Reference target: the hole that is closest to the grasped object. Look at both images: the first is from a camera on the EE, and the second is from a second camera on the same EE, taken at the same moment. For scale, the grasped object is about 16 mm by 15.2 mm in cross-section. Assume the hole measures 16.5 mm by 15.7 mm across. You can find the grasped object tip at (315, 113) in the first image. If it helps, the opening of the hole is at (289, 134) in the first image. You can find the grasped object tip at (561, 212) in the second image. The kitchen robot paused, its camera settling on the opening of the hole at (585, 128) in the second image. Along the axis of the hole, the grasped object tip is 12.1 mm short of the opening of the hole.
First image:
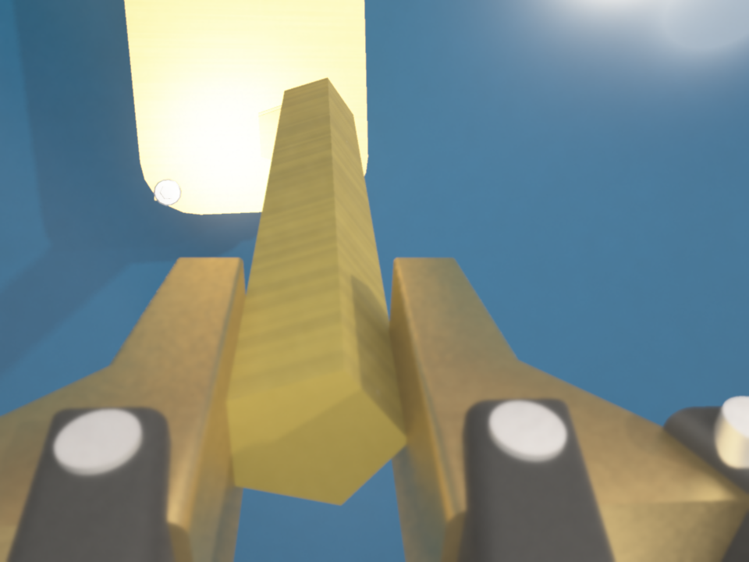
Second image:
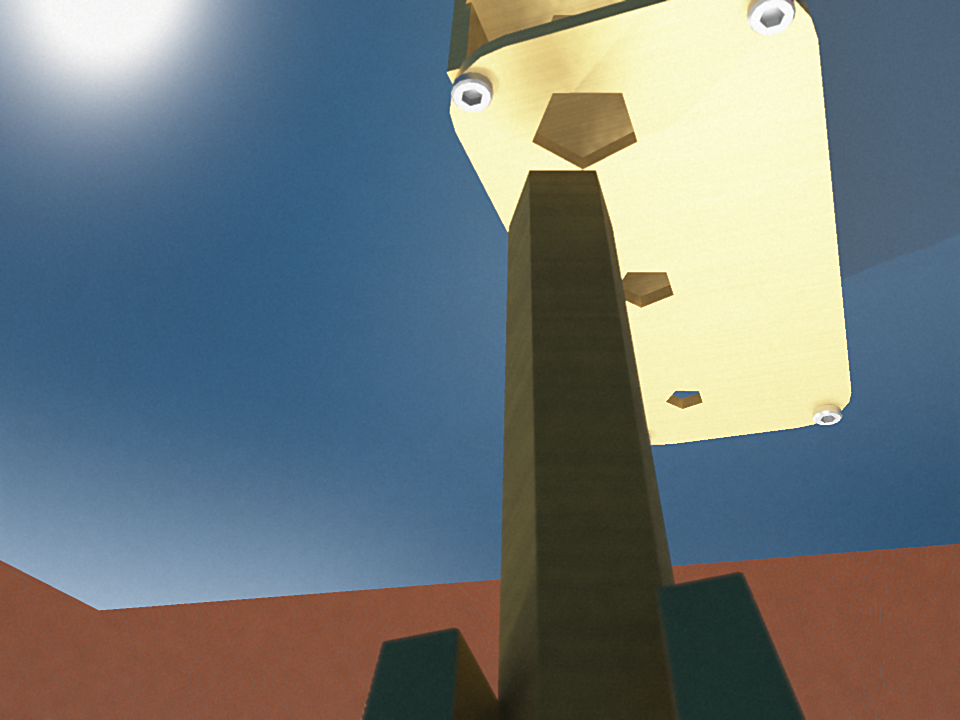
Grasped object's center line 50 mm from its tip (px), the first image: (314, 206)
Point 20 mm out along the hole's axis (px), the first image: (297, 132)
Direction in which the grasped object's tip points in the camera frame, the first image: [-0.08, -0.52, 0.85]
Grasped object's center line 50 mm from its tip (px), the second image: (577, 421)
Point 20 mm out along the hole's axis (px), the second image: (587, 226)
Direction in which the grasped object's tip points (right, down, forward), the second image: [0.04, -0.58, 0.81]
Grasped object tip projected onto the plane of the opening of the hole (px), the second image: (561, 155)
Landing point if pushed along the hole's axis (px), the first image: (309, 116)
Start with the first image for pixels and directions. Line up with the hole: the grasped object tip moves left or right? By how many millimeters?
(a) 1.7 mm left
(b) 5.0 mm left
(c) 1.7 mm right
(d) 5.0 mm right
b
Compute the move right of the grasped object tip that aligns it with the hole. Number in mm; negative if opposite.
-5.0
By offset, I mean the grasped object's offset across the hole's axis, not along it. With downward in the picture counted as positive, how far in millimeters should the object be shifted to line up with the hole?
+4.2 mm
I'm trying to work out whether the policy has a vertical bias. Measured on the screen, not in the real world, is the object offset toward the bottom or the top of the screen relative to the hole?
Top
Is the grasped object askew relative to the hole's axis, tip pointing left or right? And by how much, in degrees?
Right, 7.4 degrees
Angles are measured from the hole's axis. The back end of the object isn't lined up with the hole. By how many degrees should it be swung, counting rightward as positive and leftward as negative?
+7.4°
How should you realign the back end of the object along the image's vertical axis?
Tilt it up
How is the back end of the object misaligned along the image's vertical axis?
Tilted down
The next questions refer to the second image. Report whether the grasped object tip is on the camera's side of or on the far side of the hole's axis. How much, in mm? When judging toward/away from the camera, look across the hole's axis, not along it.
Far side, 5.3 mm
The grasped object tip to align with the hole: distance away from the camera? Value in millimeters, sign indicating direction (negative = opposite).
-5.3
